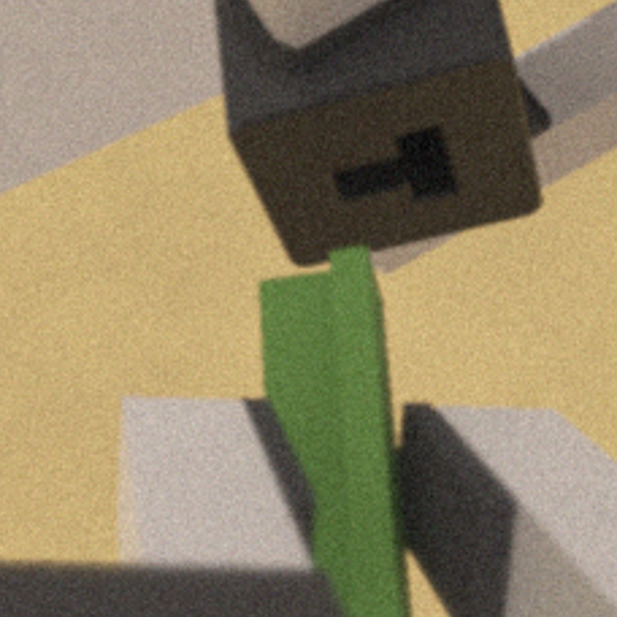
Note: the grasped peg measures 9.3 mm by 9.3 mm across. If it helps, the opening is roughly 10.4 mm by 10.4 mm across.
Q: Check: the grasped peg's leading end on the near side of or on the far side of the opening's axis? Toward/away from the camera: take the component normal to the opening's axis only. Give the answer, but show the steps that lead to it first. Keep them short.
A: Tip at (318, 278), opening at (391, 174)
Gap along the axis ≈ 15.7 mm
Pushed straight in, it lands at (297, 128)
Its miss has a component of 61.7 px to the near side
Scale that way ≈ 6.79 px/mm
Offset = 61.7 / 6.79 = 9.1 mm
Answer: near side

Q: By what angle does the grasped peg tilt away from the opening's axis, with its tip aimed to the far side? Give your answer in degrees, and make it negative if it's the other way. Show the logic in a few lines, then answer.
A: Tip at (318, 278)
20 mm back along its center line: (334, 512)
If it were straight, that would be at (348, 505)
The difference has a component of 7.1 px to the far side
At about 5.31 px/mm, that's 7.1 / 5.31 = 1.3 mm
Its tail end leans asin(1.3 / 20) = 4° that way, so its tip points to the near side
Answer: -4

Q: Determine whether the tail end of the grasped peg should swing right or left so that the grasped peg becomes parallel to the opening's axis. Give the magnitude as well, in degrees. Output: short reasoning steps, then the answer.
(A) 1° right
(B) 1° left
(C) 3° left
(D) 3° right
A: Tip at (318, 278)
20 mm back along its center line: (334, 512)
If it were straight, that would be at (348, 505)
The difference has a component of 15.9 px left
At about 13.57 px/mm, that's 15.9 / 13.57 = 1.2 mm
Its tail end leans asin(1.2 / 20) = 3° that way, so its tip points right
Answer: D

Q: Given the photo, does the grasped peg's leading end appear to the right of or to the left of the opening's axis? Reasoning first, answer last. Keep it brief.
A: Tip at (318, 278), opening at (391, 174)
Gap along the axis ≈ 15.7 mm
Pushed straight in, it lands at (297, 128)
Its miss has a component of 86.1 px left
Scale that way ≈ 11.42 px/mm
Offset = 86.1 / 11.42 = 7.5 mm
Answer: left
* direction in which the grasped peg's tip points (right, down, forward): [0.01, -0.90, 0.44]
